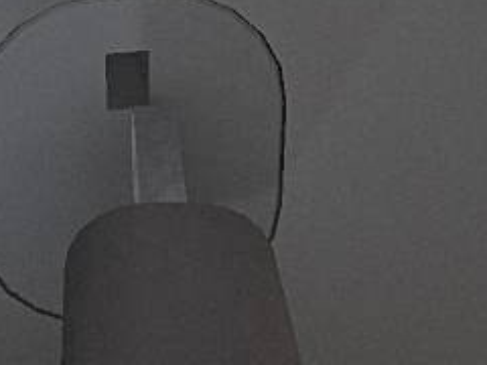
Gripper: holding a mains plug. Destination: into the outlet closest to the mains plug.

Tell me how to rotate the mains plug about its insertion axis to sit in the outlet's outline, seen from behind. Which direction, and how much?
Counterclockwise, 2 degrees

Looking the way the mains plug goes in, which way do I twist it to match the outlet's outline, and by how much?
Counterclockwise, 2°

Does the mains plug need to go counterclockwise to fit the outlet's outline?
Yes

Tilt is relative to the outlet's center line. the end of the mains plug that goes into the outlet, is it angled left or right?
right

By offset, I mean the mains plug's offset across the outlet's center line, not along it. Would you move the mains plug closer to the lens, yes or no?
Yes

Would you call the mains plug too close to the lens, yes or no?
No

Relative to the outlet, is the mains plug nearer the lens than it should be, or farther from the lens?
Farther

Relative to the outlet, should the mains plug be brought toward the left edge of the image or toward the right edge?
It should be brought toward the left edge.
